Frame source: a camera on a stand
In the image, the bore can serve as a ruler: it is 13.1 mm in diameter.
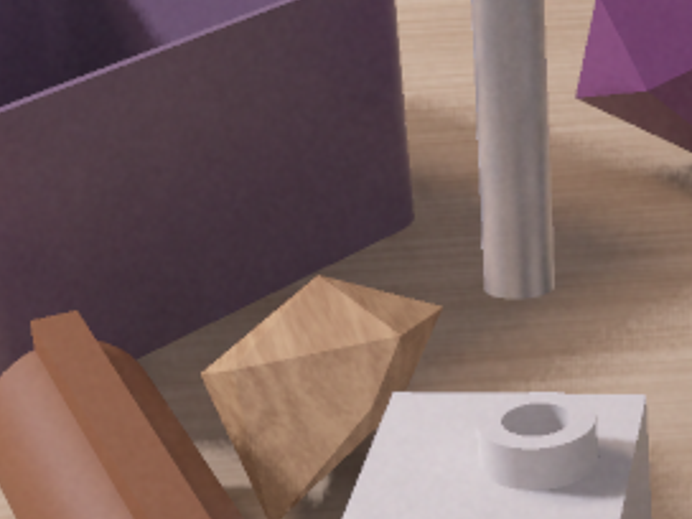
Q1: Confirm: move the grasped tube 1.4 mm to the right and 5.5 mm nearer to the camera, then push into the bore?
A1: Not yet. That move goes the wrong way. Swing the grasped tube's tail end 8° nearer to the camera, pivoting on its tip. Shift the grasped tube 1.4 mm to the right and 5.5 mm further from the camera. Then guide it straight in.

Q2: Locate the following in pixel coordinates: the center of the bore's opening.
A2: (536, 419)

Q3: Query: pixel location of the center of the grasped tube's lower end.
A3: (519, 287)

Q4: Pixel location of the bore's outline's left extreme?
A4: (501, 422)

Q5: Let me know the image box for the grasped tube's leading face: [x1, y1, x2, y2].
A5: [484, 277, 554, 298]

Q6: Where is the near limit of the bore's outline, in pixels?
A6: (537, 436)

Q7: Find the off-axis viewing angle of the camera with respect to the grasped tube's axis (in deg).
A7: 72

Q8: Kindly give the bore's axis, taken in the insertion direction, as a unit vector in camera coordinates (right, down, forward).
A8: [0.03, 0.90, 0.43]

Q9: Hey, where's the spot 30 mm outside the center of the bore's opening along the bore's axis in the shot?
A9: (526, 274)

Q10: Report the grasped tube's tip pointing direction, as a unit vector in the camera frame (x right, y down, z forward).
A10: [0.02, 0.95, 0.30]

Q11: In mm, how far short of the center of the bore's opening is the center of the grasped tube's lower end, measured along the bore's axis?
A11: 30.1 mm

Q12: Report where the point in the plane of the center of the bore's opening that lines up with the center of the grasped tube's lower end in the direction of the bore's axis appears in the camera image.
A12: (529, 434)
